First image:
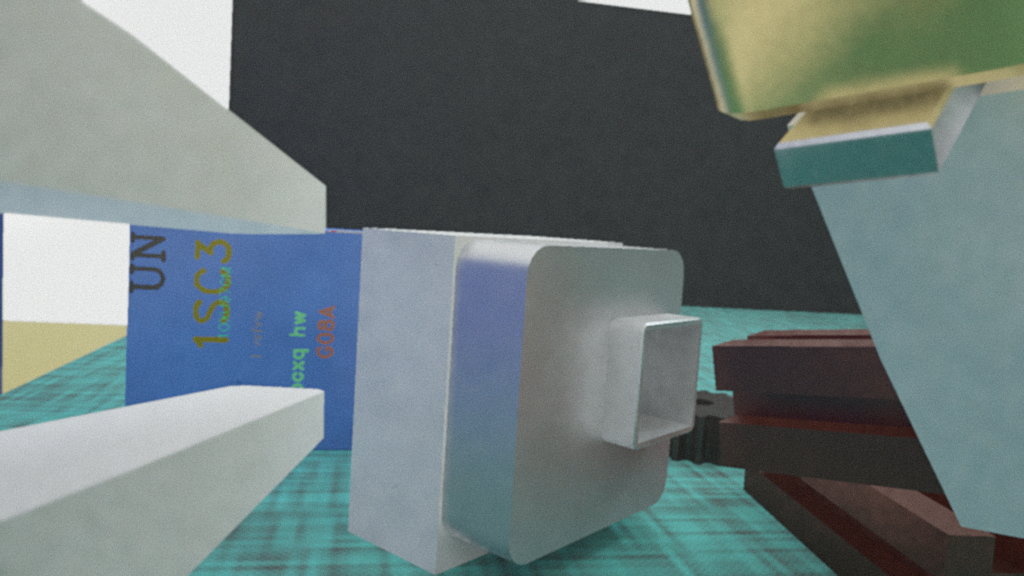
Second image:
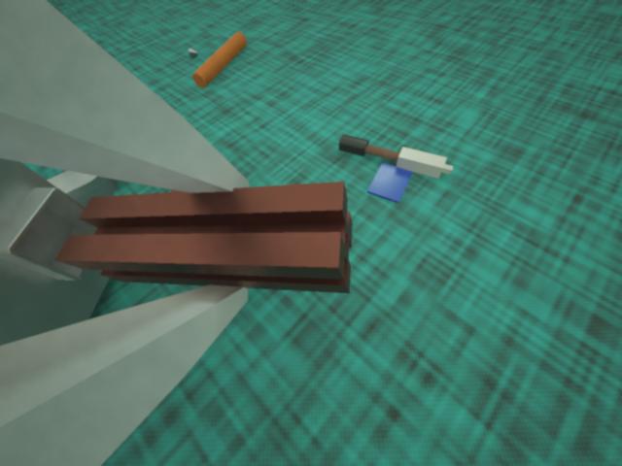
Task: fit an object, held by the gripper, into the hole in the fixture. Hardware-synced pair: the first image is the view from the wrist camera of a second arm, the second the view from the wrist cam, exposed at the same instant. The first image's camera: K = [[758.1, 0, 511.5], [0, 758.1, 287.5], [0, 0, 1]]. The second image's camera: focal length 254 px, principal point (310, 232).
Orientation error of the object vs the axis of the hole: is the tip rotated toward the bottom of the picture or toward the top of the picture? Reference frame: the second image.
Down

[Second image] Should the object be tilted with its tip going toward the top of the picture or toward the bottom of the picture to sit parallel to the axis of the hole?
Up

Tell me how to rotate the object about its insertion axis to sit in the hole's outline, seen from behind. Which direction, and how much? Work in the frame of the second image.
Clockwise, 4 degrees

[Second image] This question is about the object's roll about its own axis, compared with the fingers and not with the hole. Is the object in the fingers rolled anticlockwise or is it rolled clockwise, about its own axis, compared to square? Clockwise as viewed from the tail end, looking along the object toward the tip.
Clockwise

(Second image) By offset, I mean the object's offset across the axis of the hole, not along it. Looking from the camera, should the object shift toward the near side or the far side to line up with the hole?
Far side

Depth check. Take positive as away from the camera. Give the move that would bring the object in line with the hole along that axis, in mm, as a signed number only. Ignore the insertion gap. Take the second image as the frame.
+2

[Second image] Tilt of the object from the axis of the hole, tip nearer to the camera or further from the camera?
Further

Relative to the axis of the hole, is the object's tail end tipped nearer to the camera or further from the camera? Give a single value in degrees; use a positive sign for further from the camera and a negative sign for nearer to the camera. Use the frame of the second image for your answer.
-9
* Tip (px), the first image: (745, 394)
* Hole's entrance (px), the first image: (670, 380)
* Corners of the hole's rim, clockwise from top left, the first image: (646, 330), (700, 324), (691, 425), (637, 443)
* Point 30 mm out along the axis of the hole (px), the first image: (774, 401)
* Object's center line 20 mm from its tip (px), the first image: (822, 398)
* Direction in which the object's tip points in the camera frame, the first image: [-0.73, 0.05, 0.69]
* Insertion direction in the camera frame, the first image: [-0.76, -0.10, 0.65]
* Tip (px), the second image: (107, 241)
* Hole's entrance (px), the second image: (68, 236)
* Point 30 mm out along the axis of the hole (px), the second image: (124, 237)
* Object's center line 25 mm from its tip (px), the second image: (149, 241)
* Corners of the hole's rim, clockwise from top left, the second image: (57, 191), (107, 226), (78, 277), (13, 249)
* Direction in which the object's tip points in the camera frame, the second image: [-0.97, 0.01, 0.26]
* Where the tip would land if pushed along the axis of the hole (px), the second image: (63, 240)
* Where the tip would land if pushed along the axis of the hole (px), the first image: (666, 378)

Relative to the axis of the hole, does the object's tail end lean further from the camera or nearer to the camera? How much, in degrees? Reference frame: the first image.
4 degrees nearer

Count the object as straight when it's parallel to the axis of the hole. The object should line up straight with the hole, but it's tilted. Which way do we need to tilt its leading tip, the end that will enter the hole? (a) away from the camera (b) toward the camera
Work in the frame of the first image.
b

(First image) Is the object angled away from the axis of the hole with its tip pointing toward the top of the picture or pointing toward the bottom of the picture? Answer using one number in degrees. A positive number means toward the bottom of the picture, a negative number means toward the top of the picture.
8

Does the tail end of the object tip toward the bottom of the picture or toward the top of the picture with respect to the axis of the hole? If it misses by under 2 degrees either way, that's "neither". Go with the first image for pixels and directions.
Up

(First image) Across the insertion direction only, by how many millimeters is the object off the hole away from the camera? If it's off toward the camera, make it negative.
-3 mm
